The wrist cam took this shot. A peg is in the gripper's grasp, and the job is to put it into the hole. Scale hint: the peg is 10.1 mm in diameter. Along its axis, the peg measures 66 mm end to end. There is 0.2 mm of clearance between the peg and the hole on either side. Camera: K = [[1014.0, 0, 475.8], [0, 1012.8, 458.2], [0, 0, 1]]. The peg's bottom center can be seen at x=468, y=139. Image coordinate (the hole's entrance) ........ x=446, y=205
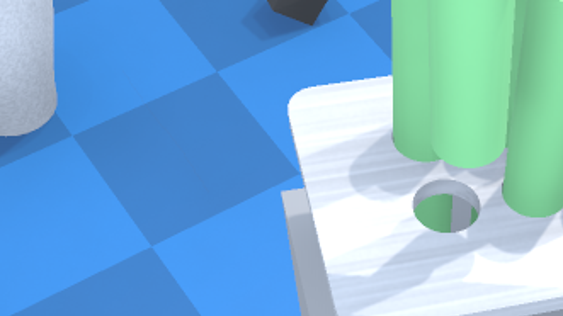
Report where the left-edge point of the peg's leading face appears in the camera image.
x=431, y=137

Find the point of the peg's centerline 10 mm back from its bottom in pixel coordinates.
x=469, y=81

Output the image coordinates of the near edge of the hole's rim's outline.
x=444, y=232

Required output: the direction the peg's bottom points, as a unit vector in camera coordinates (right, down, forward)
[-0.02, 0.44, 0.90]

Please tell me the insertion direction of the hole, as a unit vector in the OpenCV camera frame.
[-0.06, 0.43, 0.90]

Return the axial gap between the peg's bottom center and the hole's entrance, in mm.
19.9 mm

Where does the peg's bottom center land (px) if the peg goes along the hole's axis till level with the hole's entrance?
x=461, y=233

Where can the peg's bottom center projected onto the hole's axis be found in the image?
x=451, y=109

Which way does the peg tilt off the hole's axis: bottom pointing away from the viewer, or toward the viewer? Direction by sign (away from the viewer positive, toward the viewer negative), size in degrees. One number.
-0.1

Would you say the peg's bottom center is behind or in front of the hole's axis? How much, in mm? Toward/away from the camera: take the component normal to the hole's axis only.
In front, 5.0 mm

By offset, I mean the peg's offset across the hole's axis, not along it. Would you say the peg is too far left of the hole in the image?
No

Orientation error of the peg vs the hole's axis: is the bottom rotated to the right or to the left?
Right

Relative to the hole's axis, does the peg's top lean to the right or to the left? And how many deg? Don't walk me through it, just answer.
Left, 2.4 degrees

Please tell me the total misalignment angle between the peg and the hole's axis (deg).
2.4 degrees
